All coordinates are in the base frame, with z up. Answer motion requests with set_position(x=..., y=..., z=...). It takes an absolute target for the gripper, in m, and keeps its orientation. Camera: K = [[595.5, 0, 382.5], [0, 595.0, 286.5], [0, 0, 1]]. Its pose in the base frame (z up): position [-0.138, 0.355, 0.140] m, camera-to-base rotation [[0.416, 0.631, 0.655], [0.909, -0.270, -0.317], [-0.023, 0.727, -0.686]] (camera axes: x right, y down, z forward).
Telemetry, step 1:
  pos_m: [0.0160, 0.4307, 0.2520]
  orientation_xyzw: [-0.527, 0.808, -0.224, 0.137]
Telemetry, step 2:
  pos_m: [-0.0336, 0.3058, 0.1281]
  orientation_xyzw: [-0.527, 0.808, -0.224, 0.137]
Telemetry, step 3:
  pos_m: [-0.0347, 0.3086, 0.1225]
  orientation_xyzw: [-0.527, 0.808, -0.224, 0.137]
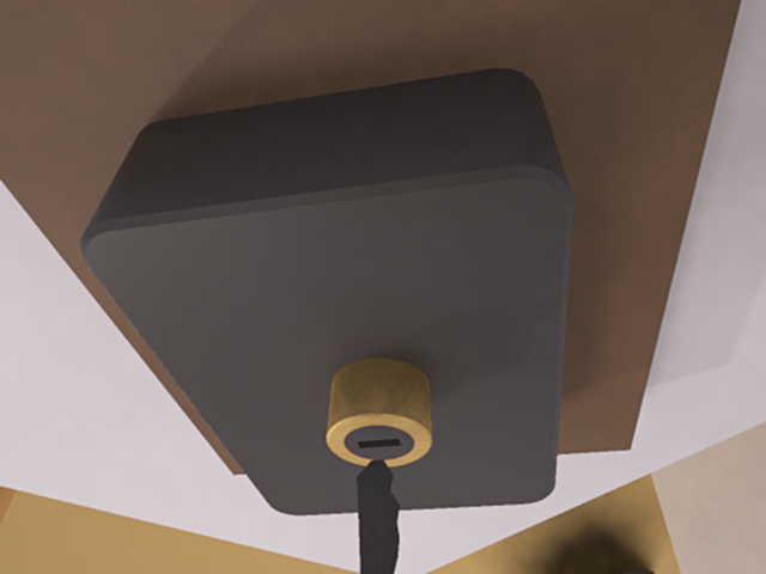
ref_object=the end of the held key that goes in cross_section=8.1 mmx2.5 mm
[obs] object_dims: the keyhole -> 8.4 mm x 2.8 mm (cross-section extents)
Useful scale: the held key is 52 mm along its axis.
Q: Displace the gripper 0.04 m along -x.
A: set_position(x=-0.0747, y=0.3086, z=0.1225)
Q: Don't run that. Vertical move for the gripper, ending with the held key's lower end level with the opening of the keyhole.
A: set_position(x=-0.0347, y=0.3086, z=0.1182)
